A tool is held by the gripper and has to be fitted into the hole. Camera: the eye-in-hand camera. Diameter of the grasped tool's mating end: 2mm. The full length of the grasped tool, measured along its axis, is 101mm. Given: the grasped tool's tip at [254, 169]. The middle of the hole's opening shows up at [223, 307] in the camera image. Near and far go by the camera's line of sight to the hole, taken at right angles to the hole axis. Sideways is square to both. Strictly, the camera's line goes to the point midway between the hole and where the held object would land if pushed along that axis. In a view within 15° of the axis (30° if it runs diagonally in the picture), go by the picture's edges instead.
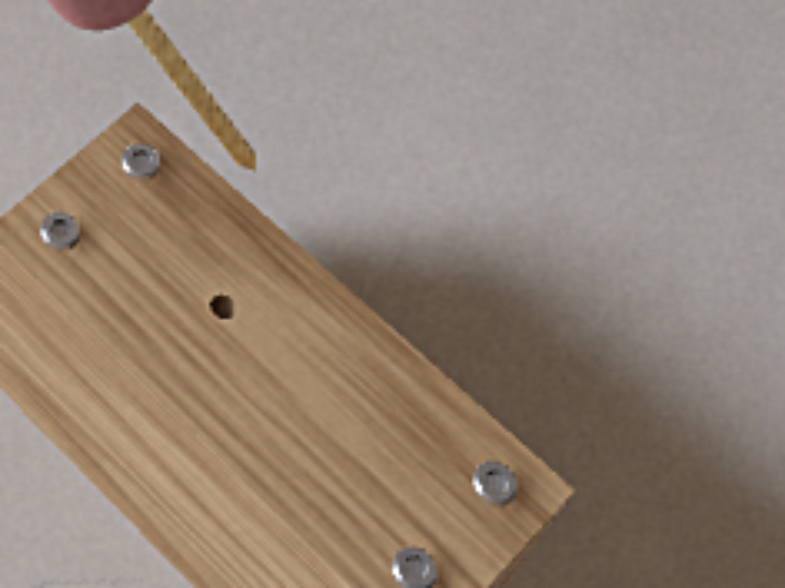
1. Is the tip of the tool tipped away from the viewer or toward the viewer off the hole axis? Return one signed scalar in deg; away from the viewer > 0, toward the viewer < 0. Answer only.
14

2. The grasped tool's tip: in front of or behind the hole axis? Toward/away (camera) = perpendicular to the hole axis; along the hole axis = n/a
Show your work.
Tip at [254, 169], hole at [223, 307]
Gap along the axis ≈ 30.9 mm
Pushed straight in, it lands at [209, 317]
Its miss has a component of 14.5 px toward the viewer
Scale that way ≈ 8.83 px/mm
Offset = 14.5 / 8.83 = 1.6 mm
Answer: in front

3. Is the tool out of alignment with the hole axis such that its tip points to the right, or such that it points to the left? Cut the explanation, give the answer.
right

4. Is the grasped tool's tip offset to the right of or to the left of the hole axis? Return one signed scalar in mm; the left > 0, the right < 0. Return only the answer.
1.0

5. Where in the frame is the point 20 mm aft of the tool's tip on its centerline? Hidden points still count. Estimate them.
[185, 80]

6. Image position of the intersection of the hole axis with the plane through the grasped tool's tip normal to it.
[269, 158]

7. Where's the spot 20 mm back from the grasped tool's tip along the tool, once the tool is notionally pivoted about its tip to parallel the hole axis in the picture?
[290, 52]

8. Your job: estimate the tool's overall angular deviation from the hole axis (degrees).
26 deg
